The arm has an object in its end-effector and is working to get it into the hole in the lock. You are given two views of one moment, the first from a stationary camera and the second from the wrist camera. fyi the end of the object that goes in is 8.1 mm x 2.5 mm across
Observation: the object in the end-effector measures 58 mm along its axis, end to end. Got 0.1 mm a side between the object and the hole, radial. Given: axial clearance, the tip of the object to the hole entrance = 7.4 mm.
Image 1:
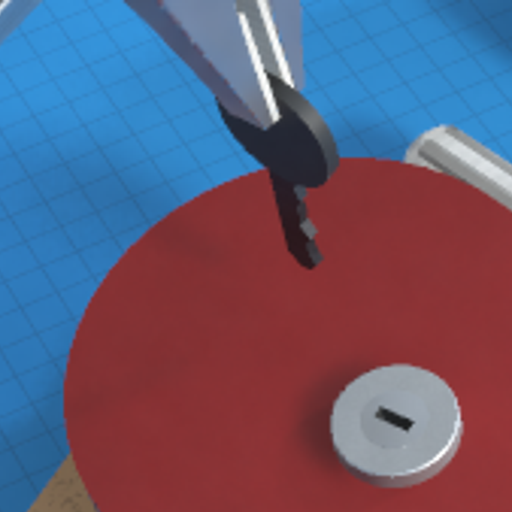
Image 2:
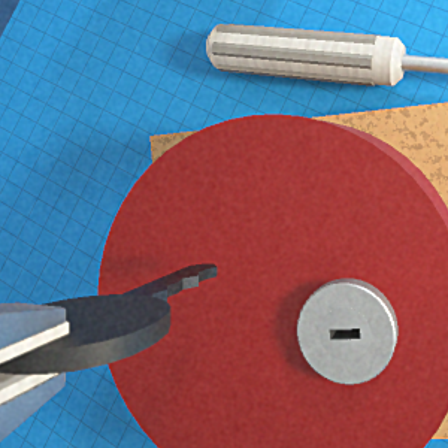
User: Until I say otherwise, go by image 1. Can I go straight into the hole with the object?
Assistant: Not yet. Twist the object 6 deg counterclockwise, as seen from its rear end. Shift the object 9 mm right and 38 mm to the near side. Then push it straight in.
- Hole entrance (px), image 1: (394, 419)
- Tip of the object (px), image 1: (308, 263)
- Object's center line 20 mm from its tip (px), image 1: (294, 203)
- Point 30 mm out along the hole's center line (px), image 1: (374, 336)
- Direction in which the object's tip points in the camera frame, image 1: [0.10, 0.43, 0.89]
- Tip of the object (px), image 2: (209, 268)
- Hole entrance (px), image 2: (345, 334)
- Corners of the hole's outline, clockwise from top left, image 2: (329, 329), (359, 328), (360, 339), (330, 339)
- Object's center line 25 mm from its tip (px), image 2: (150, 296)
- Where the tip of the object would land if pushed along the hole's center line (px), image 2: (223, 261)
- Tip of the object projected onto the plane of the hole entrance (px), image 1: (314, 283)
